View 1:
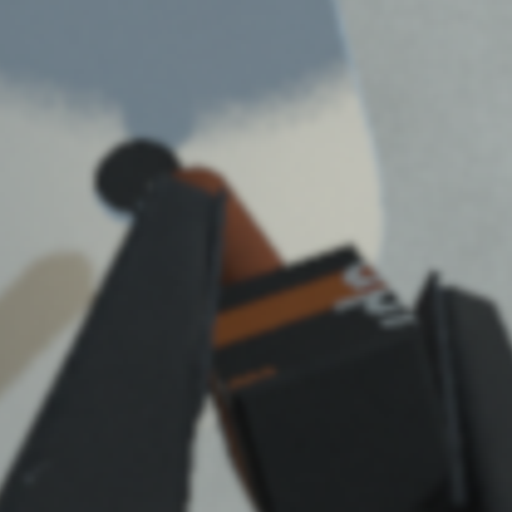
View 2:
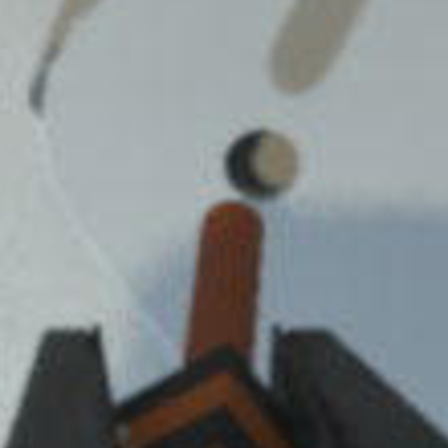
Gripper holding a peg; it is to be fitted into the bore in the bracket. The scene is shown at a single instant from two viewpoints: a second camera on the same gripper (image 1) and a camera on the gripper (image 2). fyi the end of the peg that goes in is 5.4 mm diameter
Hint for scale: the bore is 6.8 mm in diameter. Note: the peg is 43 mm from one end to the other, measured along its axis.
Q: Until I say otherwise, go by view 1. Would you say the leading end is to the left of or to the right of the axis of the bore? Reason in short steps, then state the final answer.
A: Leading end at (193,201), bore at (139,182)
Gap along the axis ≈ 8.0 mm
Pushed straight in, it lands at (182,161)
Its miss has a component of 47.0 px right
Scale that way ≈ 13.87 px/mm
Offset = 47.0 / 13.87 = 3.4 mm
=> right
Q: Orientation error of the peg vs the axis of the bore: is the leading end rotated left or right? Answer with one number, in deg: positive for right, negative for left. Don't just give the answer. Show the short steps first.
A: Leading end at (193,201)
30 mm back along its center line: (290,352)
If it were straight, that would be at (248,397)
The difference has a component of 51.5 px right
At about 18.13 px/mm, that's 51.5 / 18.13 = 2.8 mm
Its back end leans asin(2.8 / 30) = 5° that way, so its leading end points left
=> -5
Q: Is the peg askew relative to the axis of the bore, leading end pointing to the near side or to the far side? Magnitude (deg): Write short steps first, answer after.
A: Leading end at (193,201)
30 mm back along its center line: (290,352)
If it were straight, that would be at (248,397)
The difference has a component of 30.7 px to the near side
At about 16.31 px/mm, that's 30.7 / 16.31 = 1.9 mm
Its back end leans asin(1.9 / 30) = 4° that way, so its leading end points to the far side
=> far side, 4 deg
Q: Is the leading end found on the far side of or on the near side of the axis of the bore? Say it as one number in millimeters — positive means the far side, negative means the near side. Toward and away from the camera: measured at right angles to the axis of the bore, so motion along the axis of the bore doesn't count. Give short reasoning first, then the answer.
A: View 1: leading end at (193,201), bore at (139,182)
View 2: leading end at (232,225), bore at (261,165)
Let g be the gap along the axis, d the offset away from view 1's camera, and s the offset to the right in view 1
s ≈ 3.4 mm
In view 1 it looks 2.1 mm out along the axis: 0.36 g + 0.93 d - 0.03 s = 2.1
In view 2 it looks 4.9 mm out along the axis: 0.35 g - 0.82 d + 0.46 s = 4.9
Solving: g = 7.9 mm, d = -0.7 mm
=> -0.7
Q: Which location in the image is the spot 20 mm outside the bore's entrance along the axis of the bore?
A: (163,293)
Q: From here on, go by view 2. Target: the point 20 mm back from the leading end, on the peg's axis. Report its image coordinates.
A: (219,348)
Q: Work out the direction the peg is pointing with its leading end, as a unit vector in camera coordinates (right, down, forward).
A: [0.16, -0.56, 0.81]
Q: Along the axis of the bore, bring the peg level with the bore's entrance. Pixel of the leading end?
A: (233,191)
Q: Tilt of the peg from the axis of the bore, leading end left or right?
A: right
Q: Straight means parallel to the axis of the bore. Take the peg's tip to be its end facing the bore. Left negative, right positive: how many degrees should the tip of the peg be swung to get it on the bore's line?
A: -3°
